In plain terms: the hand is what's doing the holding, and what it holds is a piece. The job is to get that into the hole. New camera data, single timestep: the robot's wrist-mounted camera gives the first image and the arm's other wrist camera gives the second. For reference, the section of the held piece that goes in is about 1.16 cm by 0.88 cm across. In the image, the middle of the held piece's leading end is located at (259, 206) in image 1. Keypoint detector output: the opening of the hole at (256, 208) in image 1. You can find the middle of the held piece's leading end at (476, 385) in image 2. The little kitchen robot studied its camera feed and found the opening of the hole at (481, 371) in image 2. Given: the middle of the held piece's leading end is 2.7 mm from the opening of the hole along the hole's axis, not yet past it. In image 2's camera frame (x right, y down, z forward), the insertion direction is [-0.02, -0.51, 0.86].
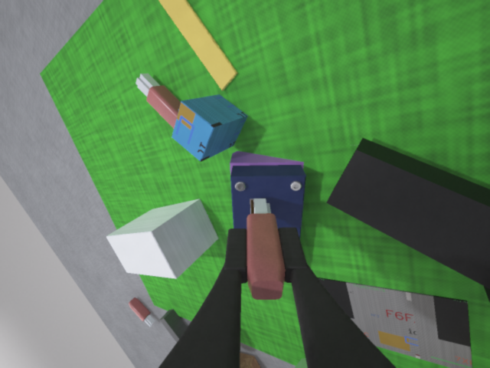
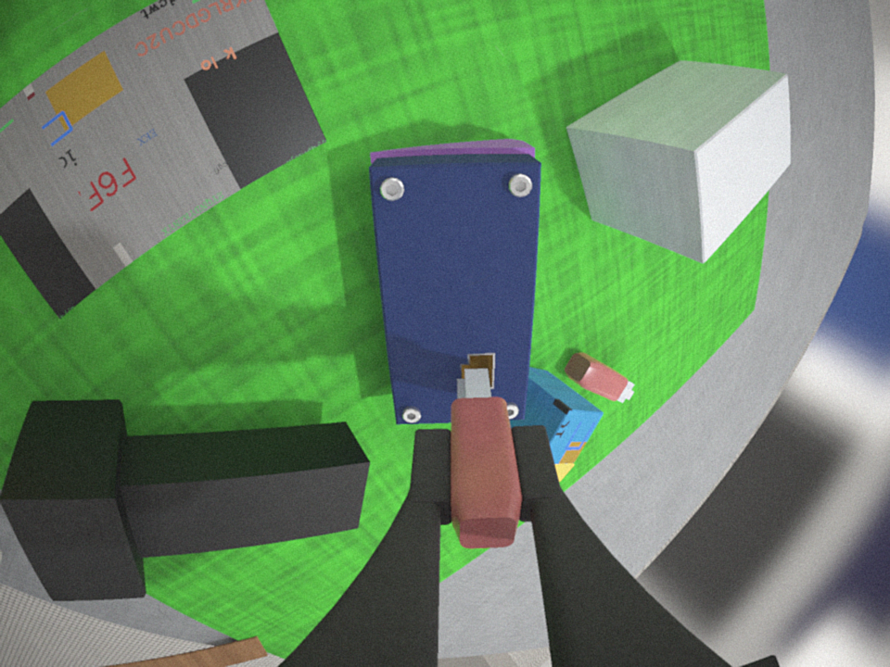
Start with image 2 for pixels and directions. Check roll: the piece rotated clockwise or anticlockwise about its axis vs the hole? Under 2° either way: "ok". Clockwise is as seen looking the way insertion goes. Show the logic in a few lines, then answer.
Across its tip, its midline runs from (461, 385) to (491, 384)
Matched to the hole, that would run from (461, 385) to (491, 384)
So it's rolled about 0°
So: ok
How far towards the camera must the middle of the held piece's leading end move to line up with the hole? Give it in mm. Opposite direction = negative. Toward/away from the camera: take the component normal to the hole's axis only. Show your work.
Image 2: tip at (476, 385), hole at (481, 371)
Image 1: tip at (259, 206), hole at (256, 208)
Let g be the gap along the axis, d the offset away from image 2's camera, and s the offset to the right in image 2
s ≈ -2.0 mm
In image 2 it looks 3.7 mm out along the axis: 0.59 g + 0.81 d + 0.01 s = 3.7
In image 1 it looks -0.8 mm out along the axis: 0.54 g - 0.84 d + 0.09 s = -0.8
Solving: g = 2.8 mm, d = 2.5 mm
So: 2.5
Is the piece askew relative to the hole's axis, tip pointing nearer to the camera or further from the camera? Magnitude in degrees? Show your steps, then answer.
If it were straight, the piece would be seen about 37° from end-on
It's seen about 35° from end-on
Its back end leans 37 - 35 = 2° nearer to the camera, so its tip points further from the camera
So: further, 2°
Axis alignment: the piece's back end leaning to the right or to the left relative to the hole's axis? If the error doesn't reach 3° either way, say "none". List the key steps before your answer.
Tip at (476, 385)
50 mm back along its center line: (486, 519)
If it were straight, that would be at (492, 525)
The difference has a component of 5.0 px to the left
At about 4.78 px/mm, that's 5.0 / 4.78 = 1.0 mm
Its back end leans asin(1.0 / 50) = 1° that way, so its tip points to the right
So: none
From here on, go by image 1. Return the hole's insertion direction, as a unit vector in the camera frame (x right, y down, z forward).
[0.04, -0.43, 0.90]
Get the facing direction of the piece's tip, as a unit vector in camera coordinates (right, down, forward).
[0.01, -0.47, 0.88]
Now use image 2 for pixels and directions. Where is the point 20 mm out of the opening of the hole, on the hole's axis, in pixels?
(487, 416)
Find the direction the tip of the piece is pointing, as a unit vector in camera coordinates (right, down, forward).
[0.01, -0.47, 0.88]
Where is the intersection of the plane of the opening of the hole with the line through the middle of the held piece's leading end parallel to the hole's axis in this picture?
(475, 379)
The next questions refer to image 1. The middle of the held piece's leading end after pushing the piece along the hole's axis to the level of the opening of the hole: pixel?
(259, 204)
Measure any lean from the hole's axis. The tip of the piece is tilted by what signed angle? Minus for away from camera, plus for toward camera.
+3°
